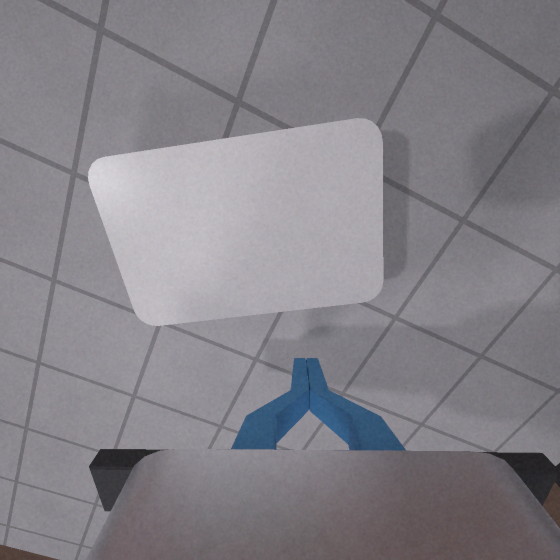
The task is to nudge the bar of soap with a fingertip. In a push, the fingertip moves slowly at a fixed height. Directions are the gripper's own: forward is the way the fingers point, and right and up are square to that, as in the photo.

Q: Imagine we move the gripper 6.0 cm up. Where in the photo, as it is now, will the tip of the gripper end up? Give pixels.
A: (310, 238)

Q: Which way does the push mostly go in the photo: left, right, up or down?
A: up

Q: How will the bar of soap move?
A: It slides, and turns counterclockwise by about 25° (seen from above).

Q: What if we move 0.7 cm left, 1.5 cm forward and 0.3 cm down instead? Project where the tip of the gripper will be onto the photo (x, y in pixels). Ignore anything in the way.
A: (289, 354)
